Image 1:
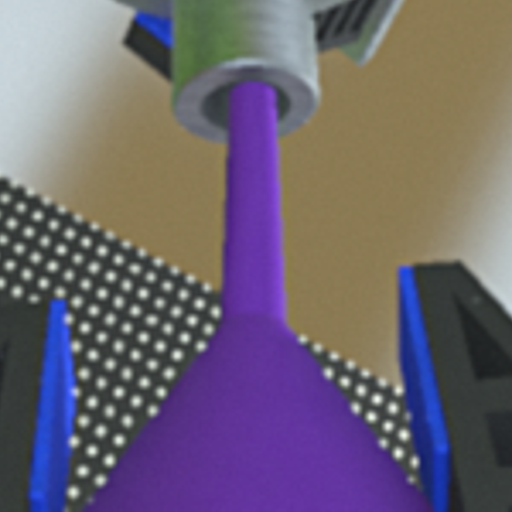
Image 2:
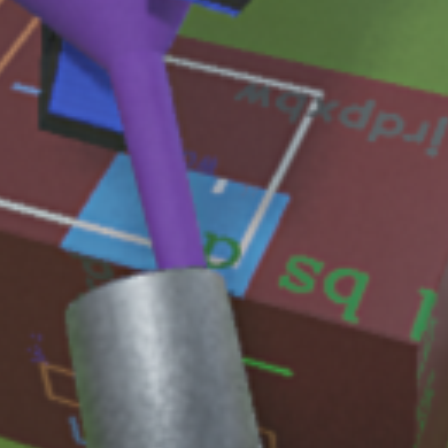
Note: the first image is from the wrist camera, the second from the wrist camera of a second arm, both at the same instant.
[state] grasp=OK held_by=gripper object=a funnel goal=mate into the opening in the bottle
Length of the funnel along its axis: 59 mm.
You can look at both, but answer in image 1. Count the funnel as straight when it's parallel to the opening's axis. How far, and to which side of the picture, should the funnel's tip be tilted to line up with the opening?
1.6° to the left
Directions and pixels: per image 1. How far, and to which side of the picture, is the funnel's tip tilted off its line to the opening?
1.6° to the right
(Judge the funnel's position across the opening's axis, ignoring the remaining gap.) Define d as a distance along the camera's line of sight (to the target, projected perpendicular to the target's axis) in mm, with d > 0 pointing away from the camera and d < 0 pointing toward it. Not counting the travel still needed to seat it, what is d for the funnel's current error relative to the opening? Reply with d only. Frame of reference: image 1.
-4.3
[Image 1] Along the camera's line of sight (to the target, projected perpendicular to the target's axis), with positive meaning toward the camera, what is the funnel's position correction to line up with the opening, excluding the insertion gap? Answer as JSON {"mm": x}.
{"mm": -4.3}
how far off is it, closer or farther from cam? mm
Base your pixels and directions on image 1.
closer, 4.3 mm
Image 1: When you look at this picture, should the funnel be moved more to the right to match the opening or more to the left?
left
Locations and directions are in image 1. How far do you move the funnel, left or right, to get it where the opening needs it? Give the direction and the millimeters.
0.7 mm left
